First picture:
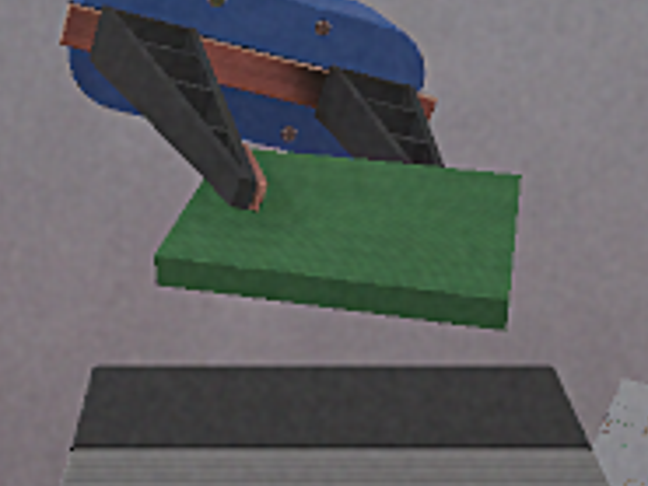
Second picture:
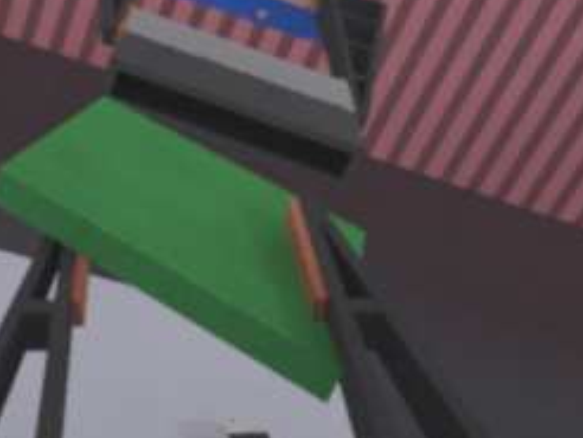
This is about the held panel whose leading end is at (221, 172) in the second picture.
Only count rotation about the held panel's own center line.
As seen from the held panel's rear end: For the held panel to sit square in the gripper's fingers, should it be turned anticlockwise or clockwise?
Anticlockwise

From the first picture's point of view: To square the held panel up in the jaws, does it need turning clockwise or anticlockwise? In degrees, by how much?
21 degrees clockwise

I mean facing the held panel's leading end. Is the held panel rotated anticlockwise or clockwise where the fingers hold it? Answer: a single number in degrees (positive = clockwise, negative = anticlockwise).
-21

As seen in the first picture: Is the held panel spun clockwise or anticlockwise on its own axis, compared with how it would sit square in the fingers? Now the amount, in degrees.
21 degrees anticlockwise
